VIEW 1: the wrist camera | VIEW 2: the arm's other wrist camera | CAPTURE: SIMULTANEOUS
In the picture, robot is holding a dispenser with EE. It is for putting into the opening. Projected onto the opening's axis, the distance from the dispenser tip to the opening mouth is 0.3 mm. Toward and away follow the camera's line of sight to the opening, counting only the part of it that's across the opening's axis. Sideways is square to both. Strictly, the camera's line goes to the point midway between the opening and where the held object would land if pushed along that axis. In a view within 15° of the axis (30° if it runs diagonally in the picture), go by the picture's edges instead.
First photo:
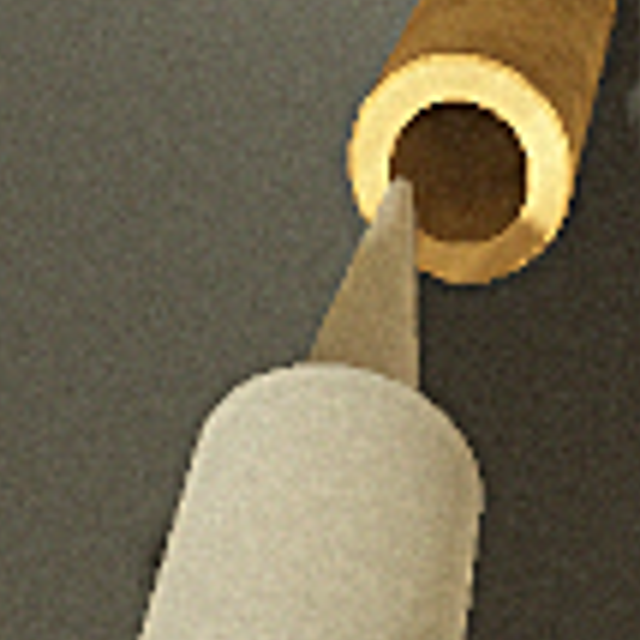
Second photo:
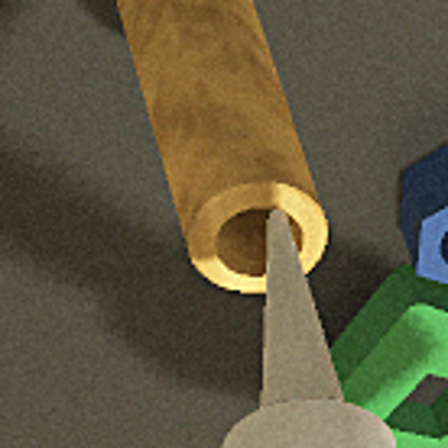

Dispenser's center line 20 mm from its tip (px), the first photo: (362, 371)
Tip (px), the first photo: (400, 191)
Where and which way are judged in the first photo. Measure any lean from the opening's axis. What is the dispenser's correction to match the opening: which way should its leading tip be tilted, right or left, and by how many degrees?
Right, 6 degrees
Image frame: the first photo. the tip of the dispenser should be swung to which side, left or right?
right
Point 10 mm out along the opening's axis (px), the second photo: (283, 319)
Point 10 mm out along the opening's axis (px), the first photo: (436, 234)
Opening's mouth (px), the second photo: (260, 243)
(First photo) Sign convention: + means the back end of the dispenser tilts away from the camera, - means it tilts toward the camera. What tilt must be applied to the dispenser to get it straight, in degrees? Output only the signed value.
-7
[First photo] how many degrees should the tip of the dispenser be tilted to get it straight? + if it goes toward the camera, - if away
-7°
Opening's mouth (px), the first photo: (459, 174)
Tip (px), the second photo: (277, 216)
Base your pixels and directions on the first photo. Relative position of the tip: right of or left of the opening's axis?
Left
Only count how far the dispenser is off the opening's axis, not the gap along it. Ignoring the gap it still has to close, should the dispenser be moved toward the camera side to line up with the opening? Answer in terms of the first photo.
Yes
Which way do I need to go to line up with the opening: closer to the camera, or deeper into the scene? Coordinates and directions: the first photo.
Closer to the camera.
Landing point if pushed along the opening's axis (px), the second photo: (276, 214)
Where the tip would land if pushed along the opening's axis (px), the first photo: (401, 190)
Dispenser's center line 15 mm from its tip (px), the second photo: (292, 327)
